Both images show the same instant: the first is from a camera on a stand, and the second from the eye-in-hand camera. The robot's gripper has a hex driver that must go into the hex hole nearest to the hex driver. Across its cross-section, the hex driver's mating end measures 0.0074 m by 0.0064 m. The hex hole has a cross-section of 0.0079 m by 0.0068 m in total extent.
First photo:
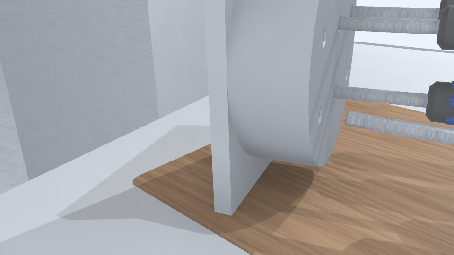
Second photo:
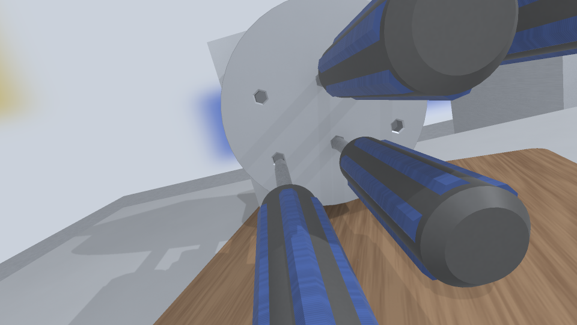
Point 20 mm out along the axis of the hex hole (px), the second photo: (278, 166)
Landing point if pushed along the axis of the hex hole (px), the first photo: (320, 115)

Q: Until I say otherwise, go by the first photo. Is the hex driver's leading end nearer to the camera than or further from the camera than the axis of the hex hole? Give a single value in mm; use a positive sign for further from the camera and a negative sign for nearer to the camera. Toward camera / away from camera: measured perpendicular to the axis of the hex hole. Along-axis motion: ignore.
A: 1.0

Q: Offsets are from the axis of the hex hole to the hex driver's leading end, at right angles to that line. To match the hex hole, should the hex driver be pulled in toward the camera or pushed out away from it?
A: Pulled in
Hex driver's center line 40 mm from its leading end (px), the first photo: (433, 133)
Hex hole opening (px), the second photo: (278, 159)

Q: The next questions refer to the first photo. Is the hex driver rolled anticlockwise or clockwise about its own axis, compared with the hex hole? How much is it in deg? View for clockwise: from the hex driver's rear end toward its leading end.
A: Clockwise, 15°
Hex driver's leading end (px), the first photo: (346, 118)
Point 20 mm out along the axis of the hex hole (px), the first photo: (361, 119)

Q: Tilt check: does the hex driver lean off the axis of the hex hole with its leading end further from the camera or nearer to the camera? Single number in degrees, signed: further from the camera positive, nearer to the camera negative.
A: -3

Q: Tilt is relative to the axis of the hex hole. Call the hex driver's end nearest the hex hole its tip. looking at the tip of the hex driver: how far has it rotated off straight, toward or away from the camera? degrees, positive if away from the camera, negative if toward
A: -3°
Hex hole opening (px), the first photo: (320, 115)
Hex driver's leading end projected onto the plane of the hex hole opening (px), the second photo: (280, 159)
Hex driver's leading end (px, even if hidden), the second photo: (280, 164)

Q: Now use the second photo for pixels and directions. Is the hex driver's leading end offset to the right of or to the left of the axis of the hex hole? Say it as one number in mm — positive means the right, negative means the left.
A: 1.0
